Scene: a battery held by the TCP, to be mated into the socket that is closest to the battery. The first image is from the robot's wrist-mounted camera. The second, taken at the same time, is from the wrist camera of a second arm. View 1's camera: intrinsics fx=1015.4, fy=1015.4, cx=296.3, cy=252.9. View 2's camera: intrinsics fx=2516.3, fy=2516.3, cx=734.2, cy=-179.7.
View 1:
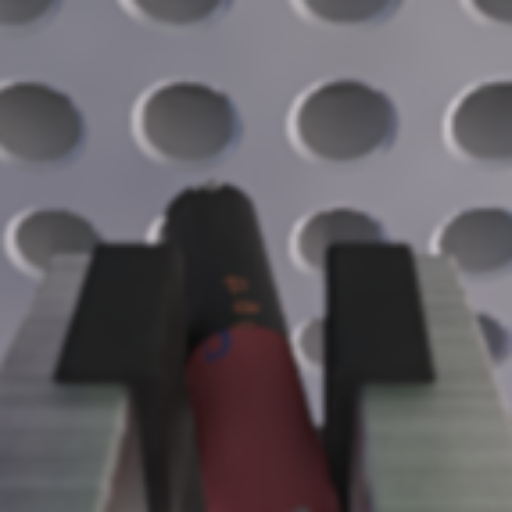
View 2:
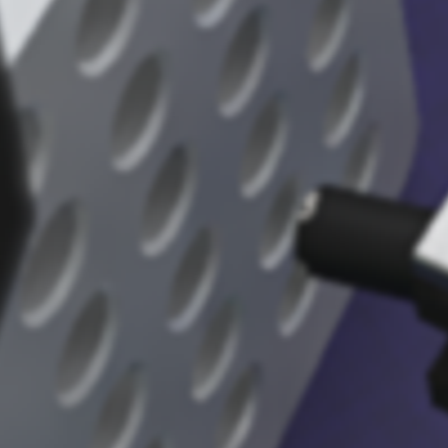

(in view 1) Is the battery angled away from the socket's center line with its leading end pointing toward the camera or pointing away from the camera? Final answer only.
away
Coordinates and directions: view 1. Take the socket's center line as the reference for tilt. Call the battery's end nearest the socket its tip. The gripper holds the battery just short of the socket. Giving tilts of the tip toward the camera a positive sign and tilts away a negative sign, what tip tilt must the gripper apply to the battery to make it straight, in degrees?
+2°
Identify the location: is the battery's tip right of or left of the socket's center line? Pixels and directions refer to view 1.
right
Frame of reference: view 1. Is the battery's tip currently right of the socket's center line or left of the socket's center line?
right
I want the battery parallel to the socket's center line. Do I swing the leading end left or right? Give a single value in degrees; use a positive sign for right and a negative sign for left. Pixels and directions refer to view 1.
11
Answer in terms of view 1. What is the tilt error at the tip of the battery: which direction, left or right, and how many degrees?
Left, 11°
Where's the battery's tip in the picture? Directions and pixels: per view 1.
(209, 218)
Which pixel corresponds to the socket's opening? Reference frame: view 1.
(187, 126)
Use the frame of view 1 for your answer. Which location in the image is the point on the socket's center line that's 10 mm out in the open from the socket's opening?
(180, 173)
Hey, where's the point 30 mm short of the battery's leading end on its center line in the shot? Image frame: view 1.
(253, 420)
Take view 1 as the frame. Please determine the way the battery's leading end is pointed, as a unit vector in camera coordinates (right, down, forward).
[-0.19, -0.62, 0.76]
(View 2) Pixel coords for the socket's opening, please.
(170, 197)
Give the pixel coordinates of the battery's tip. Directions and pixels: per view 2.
(314, 229)
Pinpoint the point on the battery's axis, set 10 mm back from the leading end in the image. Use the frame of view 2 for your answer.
(393, 248)
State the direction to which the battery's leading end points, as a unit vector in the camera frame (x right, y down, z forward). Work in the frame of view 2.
[-0.93, -0.16, 0.34]
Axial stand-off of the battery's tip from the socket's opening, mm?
18.4 mm
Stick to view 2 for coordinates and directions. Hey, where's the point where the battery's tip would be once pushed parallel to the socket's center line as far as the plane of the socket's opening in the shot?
(165, 179)
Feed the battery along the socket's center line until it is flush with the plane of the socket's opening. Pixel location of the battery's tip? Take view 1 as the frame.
(218, 127)
